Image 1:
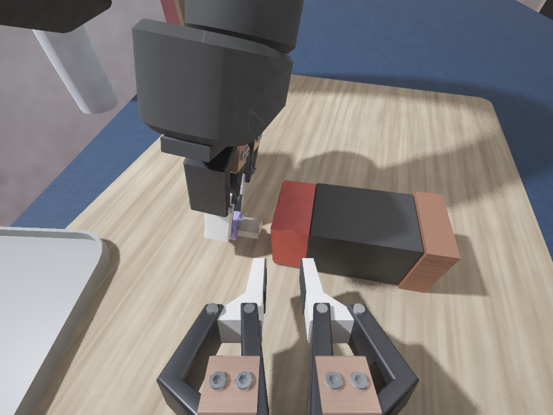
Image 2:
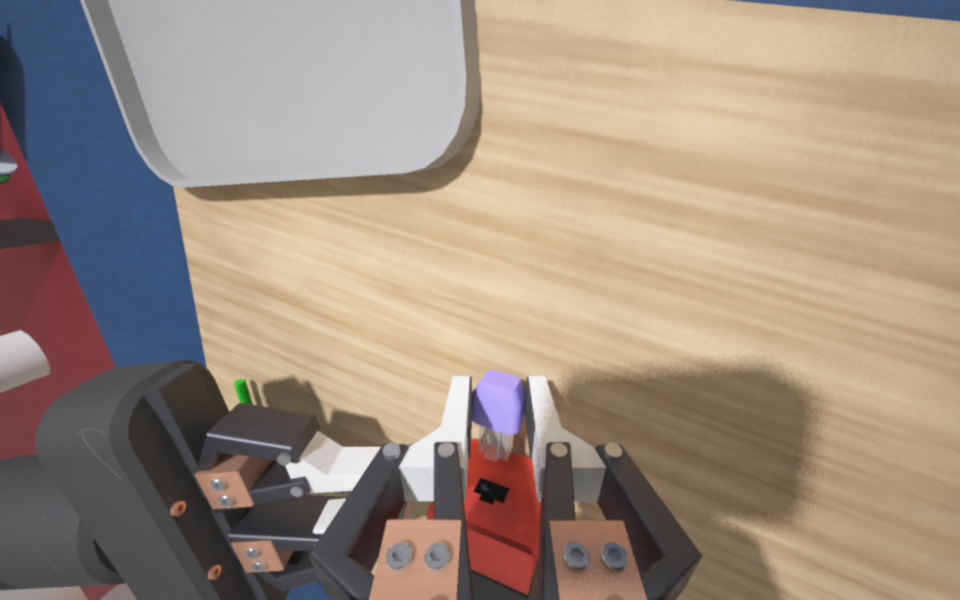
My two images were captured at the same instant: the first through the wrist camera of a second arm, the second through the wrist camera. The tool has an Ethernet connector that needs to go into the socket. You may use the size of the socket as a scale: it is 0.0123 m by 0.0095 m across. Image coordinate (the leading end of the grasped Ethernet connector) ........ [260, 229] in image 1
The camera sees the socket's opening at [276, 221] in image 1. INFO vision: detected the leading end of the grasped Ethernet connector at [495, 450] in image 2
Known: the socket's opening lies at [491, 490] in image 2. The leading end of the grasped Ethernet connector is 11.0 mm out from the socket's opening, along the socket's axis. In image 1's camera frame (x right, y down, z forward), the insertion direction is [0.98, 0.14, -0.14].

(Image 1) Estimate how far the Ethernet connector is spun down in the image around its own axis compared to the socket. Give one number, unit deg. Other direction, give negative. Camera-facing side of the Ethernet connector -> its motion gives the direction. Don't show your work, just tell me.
0.0

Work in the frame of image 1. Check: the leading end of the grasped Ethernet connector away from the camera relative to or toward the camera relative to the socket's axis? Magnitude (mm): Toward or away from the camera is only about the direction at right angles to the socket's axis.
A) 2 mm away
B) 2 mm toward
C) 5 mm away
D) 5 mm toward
C

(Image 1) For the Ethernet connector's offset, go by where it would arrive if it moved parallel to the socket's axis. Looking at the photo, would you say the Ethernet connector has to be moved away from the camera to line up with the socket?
No

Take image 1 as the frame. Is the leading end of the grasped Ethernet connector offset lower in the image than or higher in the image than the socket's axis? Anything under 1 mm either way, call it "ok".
lower

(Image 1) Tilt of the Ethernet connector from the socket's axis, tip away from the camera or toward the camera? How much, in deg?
0.0°

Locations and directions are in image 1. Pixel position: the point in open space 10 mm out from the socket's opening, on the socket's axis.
[261, 218]

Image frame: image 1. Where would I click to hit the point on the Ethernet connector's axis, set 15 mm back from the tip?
[238, 225]

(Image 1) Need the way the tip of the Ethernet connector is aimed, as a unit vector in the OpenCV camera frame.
[0.98, 0.14, -0.14]

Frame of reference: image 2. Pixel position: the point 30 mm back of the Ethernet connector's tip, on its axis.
[500, 386]

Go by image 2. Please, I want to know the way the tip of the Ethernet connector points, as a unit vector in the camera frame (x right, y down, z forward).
[-0.06, 0.92, 0.40]

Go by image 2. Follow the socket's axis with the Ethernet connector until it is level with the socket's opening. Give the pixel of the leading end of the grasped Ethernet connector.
[493, 471]

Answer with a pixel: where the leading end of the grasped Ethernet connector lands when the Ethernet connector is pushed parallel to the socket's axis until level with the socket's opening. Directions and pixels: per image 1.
[276, 231]
